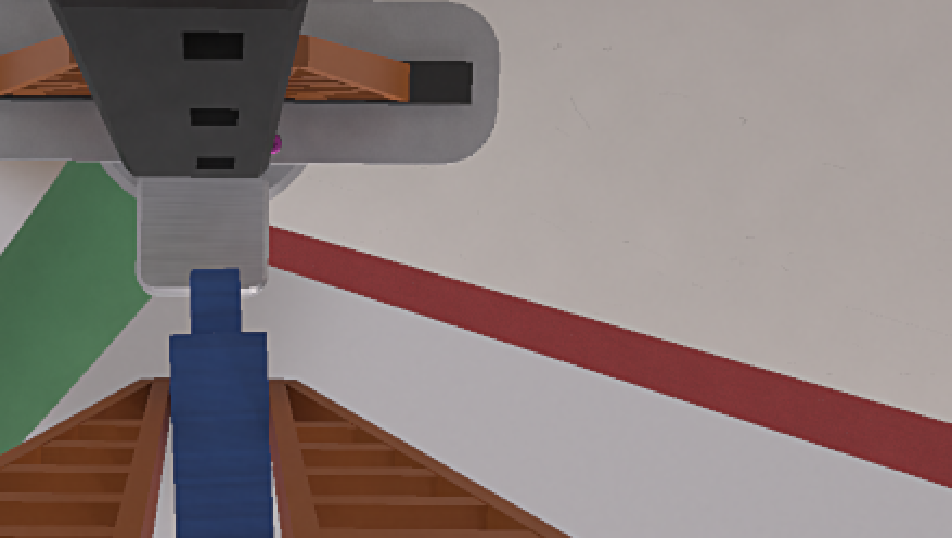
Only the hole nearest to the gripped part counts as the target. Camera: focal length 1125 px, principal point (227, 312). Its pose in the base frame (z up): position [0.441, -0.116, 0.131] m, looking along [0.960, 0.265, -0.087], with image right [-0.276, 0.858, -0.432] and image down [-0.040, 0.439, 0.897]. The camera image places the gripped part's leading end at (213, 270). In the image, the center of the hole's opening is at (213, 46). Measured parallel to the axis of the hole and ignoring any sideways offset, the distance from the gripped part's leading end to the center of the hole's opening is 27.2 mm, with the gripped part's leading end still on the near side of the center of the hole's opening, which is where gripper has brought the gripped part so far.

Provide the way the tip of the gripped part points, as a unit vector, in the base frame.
[0.06, -0.47, -0.88]

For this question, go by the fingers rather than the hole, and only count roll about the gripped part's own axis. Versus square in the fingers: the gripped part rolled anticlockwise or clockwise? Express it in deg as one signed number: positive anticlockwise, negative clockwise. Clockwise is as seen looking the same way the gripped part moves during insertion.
-2.4

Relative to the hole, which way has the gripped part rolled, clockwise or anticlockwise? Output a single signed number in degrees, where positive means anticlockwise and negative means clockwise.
-2.3

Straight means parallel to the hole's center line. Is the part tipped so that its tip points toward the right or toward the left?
Its tip points toward the left.

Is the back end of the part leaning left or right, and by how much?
Right, 2.7°

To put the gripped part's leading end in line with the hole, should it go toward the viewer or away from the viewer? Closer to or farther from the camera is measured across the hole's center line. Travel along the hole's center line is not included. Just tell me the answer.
Toward

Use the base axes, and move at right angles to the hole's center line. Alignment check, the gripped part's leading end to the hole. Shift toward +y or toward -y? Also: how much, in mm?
1.5 mm -y

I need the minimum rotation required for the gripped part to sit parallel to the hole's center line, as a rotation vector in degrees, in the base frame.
[3, -1, 1]
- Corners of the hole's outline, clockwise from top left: (180, 31), (244, 32), (242, 60), (184, 59)
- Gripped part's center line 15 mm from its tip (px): (217, 390)
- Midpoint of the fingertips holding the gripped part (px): (218, 396)
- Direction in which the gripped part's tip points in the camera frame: [-0.04, -1.00, 0.01]
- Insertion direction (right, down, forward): [0.01, -1.00, 0.05]
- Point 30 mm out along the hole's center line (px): (210, 290)
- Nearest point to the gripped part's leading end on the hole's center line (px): (210, 267)
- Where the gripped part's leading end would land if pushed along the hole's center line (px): (215, 56)
